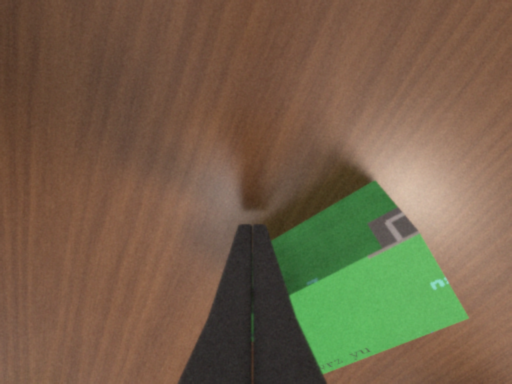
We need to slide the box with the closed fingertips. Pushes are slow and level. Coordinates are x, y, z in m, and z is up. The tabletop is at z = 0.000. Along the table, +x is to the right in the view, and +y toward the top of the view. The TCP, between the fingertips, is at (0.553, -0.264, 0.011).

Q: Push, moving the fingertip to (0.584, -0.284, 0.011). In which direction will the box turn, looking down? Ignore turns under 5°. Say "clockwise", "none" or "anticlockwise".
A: none

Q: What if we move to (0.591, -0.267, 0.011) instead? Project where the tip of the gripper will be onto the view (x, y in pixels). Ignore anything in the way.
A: (344, 236)
